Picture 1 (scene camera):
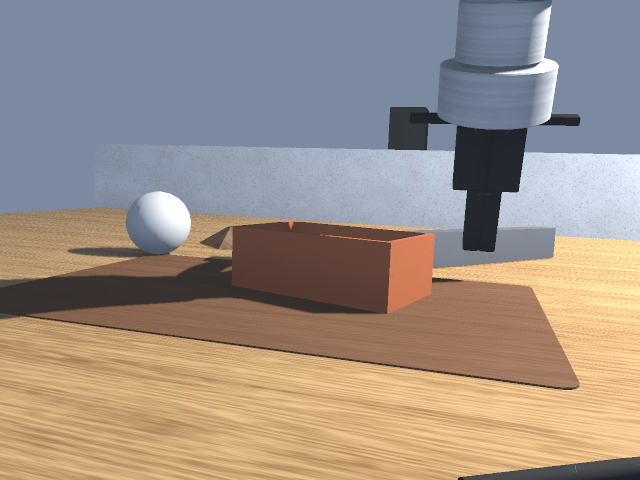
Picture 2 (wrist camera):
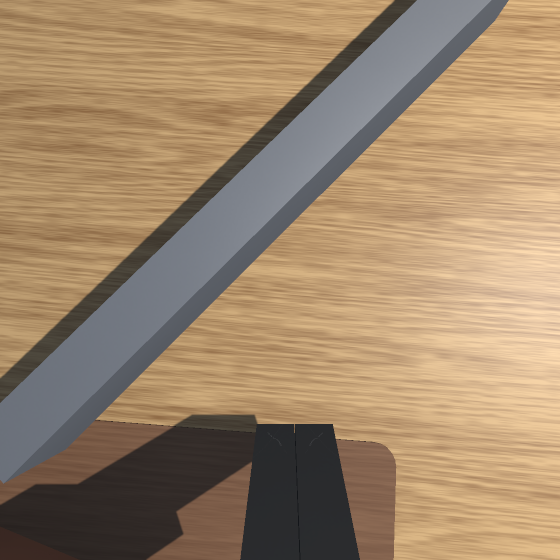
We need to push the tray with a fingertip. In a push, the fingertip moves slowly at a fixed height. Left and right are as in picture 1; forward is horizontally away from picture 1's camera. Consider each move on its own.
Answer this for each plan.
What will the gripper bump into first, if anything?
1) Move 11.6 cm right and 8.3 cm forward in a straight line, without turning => Nothing
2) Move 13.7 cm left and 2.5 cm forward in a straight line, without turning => The solid steel bar
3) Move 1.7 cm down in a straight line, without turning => Nothing
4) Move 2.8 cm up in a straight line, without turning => Nothing
